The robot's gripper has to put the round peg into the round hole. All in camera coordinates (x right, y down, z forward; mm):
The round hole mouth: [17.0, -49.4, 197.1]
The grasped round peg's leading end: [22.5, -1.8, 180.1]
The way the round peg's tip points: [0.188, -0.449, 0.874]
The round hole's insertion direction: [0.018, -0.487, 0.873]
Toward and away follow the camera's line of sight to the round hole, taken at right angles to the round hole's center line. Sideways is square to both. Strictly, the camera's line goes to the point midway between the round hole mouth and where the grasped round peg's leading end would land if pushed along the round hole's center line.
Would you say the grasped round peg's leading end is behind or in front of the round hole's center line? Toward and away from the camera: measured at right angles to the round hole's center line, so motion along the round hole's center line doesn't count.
behind
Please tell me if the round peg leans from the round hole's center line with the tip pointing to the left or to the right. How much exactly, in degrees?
right, 9°
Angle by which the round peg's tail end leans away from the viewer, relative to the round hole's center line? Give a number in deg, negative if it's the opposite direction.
-4
